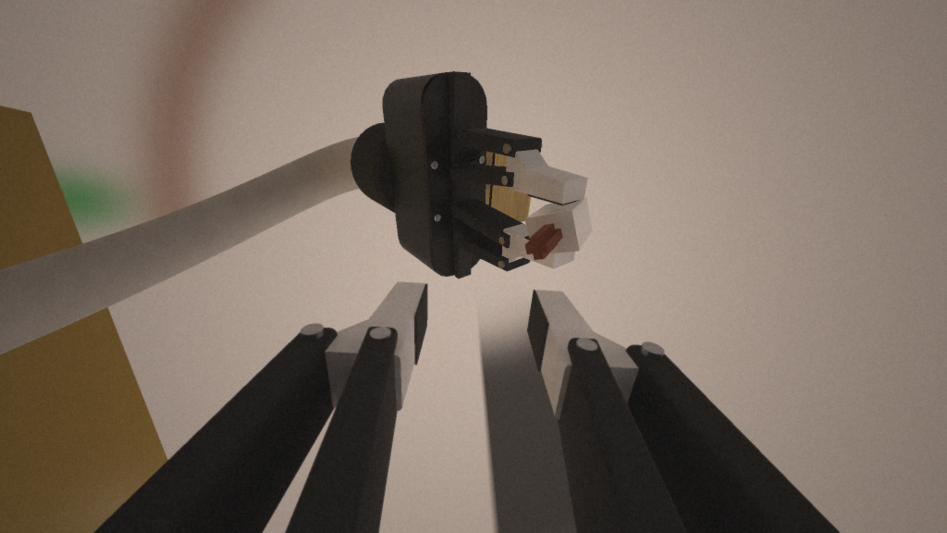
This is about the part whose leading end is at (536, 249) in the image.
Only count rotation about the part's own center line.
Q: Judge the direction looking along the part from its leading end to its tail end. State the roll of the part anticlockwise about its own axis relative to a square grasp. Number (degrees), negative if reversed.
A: 18.9
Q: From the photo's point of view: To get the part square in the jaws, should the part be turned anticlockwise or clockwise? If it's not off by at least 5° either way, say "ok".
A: clockwise
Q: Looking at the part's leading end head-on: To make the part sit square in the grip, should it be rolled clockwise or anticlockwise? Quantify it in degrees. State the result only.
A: clockwise, 18.9°
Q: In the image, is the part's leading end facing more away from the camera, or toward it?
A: toward
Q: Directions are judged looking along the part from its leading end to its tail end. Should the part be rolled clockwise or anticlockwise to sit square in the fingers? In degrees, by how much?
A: clockwise, 18.9°
